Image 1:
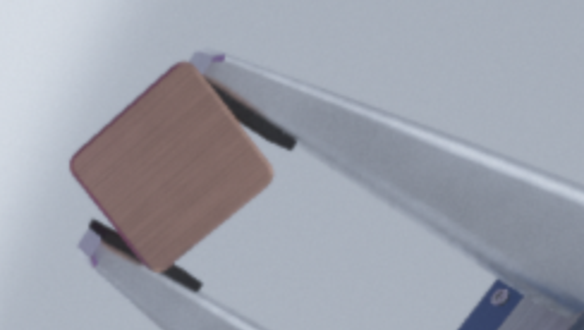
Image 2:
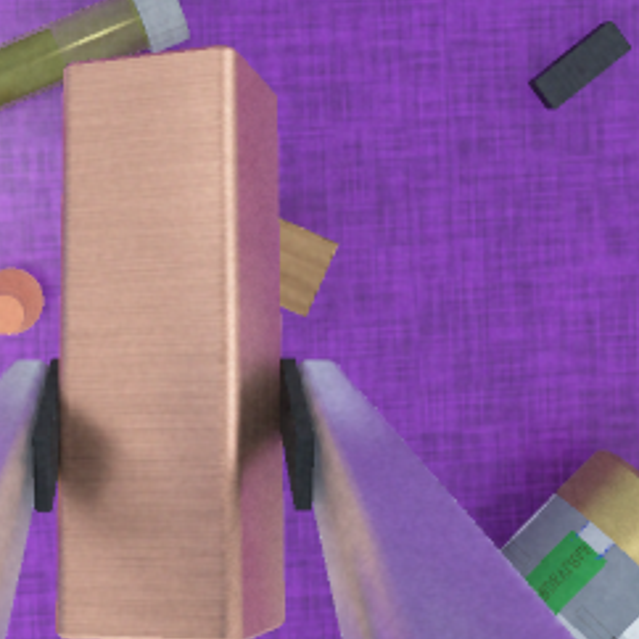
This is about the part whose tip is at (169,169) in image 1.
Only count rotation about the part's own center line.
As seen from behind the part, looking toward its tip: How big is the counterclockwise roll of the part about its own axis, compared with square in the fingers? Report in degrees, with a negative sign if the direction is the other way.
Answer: 19
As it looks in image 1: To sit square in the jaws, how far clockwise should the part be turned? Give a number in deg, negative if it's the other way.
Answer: -19
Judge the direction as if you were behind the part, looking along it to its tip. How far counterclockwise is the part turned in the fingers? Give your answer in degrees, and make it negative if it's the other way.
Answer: 19
